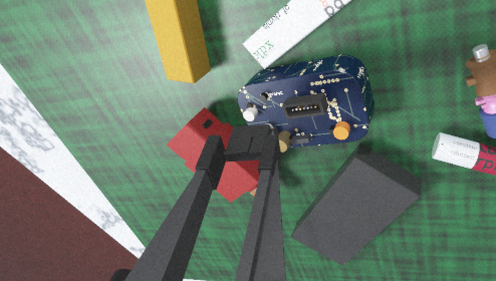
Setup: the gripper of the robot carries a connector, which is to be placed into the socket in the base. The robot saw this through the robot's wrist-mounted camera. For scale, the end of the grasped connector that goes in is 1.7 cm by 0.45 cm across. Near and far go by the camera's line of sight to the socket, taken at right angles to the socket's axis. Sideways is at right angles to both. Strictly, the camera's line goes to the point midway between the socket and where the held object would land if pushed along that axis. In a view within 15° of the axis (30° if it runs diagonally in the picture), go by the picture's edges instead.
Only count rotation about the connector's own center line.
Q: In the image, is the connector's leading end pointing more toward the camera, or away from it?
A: Away

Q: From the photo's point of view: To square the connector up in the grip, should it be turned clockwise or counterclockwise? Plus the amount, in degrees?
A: Clockwise, 7.8°

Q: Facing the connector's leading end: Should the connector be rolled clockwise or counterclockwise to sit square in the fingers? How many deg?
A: Counterclockwise, 7.8°

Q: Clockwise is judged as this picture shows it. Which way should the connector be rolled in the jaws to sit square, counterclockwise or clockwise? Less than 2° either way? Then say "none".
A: Clockwise
